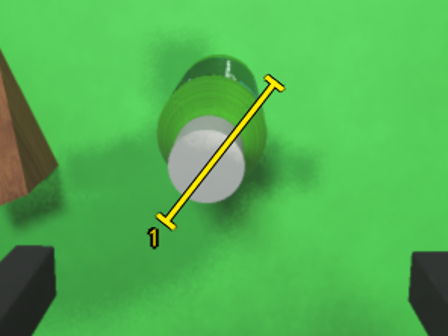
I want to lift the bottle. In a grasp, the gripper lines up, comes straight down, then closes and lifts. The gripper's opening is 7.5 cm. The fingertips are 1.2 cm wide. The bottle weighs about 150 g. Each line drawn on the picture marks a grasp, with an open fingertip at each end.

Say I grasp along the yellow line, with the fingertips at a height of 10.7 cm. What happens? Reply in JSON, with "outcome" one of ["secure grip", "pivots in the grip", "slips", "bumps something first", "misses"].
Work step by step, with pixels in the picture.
Open fingertips: [166, 221] and [274, 83]
Way in: clear.
The fingers overlap it by 2.2 cm from their tips.
Width at the pads: 2.8 cm
Once gripped, the pads press on it about 30° from head-on.
Weight: about 150 g
Center of mass: [215, 114], 0.5 cm horizontally from the middle of where it's gripped
The pads can hold that.
Answer: {"outcome": "secure grip"}
